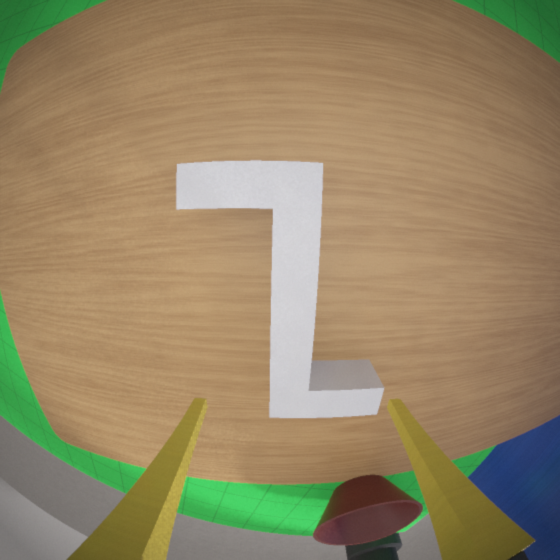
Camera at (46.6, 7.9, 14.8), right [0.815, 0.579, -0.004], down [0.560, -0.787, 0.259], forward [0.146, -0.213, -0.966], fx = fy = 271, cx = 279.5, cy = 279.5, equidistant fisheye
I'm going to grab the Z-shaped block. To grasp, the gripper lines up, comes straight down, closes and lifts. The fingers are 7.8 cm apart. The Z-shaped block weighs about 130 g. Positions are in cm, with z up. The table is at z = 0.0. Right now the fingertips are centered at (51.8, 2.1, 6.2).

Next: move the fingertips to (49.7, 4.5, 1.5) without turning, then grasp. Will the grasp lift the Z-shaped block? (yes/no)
yes

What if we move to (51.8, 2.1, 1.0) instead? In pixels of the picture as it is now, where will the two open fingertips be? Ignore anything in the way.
(227, 345) and (359, 347)

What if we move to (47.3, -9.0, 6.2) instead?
(81, 450) and (187, 479)
